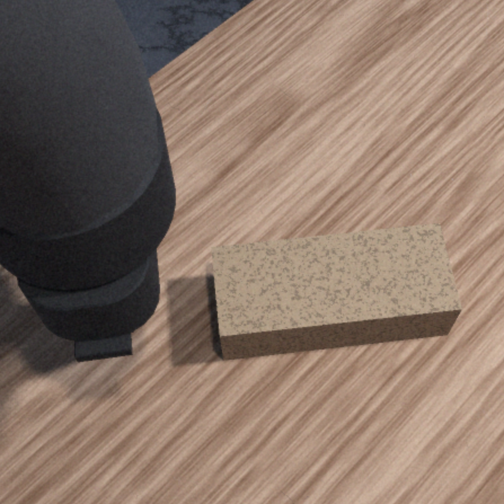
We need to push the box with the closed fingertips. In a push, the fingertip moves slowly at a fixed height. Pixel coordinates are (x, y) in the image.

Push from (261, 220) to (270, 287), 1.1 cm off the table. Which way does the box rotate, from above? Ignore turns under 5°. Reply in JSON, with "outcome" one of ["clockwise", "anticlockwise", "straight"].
{"outcome": "anticlockwise"}
